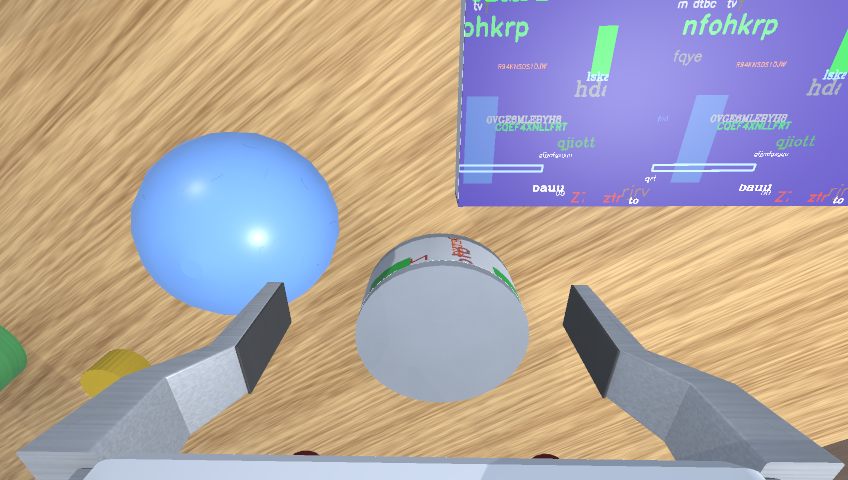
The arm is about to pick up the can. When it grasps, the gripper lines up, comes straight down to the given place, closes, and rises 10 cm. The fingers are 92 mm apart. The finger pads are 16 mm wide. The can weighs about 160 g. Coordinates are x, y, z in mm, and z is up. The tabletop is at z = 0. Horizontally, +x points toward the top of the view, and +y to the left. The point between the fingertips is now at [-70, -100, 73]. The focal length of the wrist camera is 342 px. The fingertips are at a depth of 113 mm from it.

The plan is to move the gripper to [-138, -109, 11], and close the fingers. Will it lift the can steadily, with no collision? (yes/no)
yes

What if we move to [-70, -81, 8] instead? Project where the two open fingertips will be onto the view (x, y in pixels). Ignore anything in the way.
[298, 226] and [480, 228]

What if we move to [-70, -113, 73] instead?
[325, 302] and [604, 305]

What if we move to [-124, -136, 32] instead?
[407, 343] and [590, 345]

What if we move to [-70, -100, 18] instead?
[330, 235] and [524, 236]
